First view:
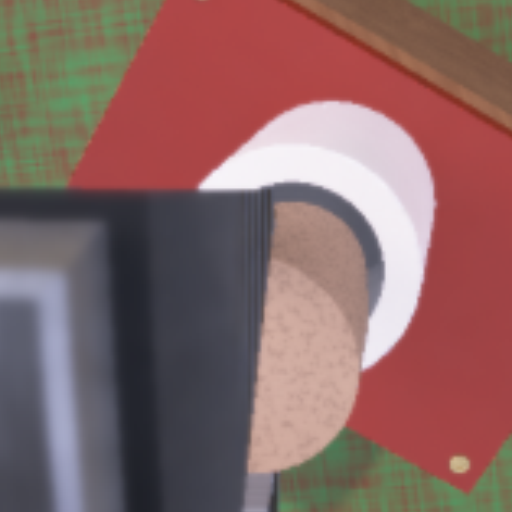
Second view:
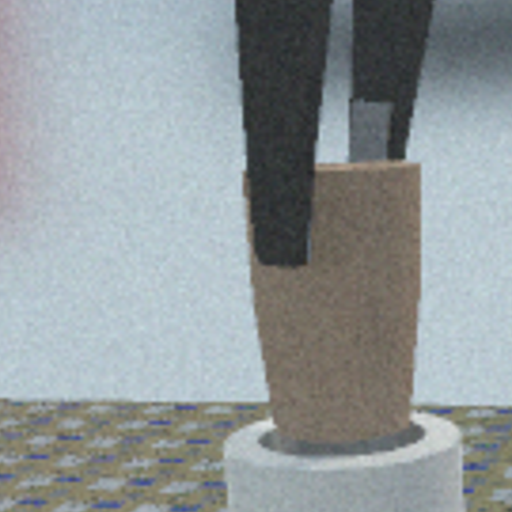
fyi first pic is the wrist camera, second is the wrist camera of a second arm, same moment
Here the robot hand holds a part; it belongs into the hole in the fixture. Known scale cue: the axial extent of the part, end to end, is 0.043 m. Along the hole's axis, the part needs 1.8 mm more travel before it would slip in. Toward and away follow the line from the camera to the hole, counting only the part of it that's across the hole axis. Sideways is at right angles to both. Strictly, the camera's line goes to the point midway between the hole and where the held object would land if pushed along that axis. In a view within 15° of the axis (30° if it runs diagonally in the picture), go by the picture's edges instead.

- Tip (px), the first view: (294, 272)
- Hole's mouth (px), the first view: (295, 269)
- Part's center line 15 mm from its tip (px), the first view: (278, 300)
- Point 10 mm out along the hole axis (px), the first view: (284, 287)
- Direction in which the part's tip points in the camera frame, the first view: [0.10, -0.15, 0.98]
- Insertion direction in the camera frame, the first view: [0.10, -0.15, 0.98]
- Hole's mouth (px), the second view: (342, 435)
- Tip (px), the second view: (342, 425)
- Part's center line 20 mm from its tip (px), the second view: (336, 305)
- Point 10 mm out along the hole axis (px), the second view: (339, 376)
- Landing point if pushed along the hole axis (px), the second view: (343, 435)
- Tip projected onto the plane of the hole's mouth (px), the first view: (296, 269)

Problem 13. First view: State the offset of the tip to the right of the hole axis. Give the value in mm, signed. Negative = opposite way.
0

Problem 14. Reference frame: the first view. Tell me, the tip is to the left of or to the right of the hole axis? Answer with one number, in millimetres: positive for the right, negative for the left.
0

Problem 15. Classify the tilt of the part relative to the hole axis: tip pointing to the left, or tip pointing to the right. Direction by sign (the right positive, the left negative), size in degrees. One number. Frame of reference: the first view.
0
